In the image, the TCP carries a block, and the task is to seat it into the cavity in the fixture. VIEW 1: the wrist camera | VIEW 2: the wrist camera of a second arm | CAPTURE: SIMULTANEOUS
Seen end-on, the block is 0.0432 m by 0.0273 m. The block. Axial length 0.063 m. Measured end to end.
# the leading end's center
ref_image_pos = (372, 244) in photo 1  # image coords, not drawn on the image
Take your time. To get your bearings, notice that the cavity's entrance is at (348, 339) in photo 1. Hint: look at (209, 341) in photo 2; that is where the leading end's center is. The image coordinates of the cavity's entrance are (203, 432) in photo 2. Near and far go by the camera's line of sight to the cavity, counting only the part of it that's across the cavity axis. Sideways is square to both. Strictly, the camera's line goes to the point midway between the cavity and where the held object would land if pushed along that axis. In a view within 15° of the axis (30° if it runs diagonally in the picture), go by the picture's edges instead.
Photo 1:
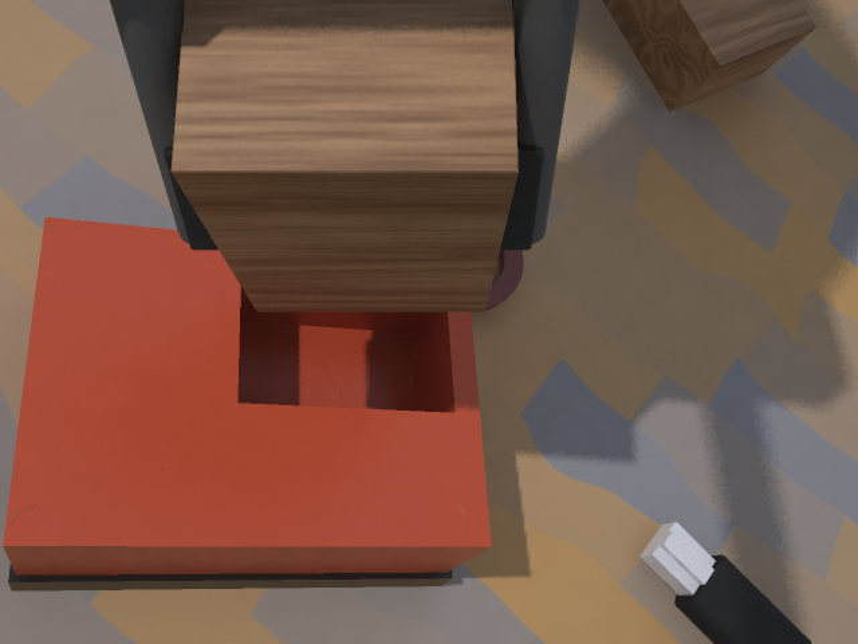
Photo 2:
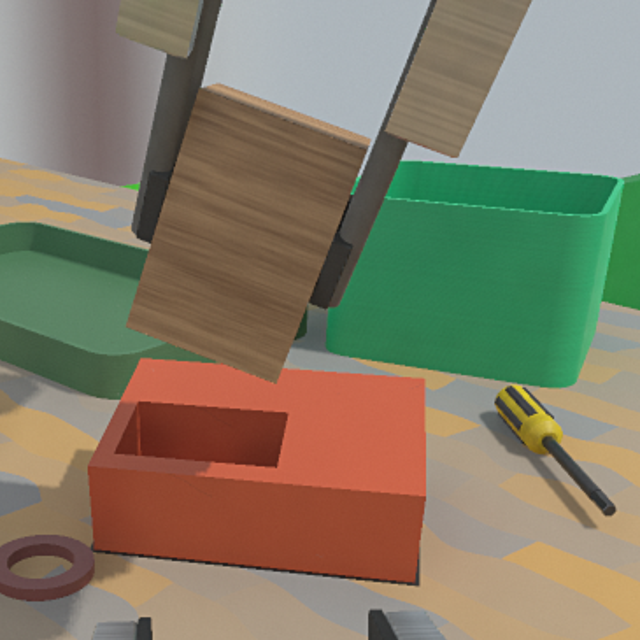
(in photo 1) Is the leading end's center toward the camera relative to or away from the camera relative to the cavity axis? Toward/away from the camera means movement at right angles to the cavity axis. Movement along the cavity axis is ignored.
away

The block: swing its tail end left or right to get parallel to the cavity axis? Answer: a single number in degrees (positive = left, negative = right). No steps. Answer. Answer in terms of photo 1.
-11

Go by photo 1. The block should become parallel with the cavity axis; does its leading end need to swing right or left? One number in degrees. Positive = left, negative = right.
11

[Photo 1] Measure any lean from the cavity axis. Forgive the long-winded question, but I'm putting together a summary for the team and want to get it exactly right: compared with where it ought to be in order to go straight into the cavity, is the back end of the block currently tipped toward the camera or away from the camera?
Toward

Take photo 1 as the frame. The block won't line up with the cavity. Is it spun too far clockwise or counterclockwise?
It's spun 2° too far clockwise.

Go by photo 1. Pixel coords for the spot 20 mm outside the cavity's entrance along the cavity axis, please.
(370, 301)

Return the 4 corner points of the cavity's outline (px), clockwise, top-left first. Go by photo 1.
(241, 266), (445, 284), (455, 412), (237, 402)

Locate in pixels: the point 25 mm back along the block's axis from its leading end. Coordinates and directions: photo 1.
(364, 192)

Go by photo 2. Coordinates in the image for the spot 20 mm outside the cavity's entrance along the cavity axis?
(203, 373)

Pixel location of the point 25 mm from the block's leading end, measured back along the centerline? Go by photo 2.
(238, 257)

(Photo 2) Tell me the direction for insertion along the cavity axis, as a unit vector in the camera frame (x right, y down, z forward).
[0.02, 0.84, 0.55]

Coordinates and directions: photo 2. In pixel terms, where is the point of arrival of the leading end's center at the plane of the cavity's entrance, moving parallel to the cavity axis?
(209, 443)

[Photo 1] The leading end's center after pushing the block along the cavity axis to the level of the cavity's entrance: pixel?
(335, 315)
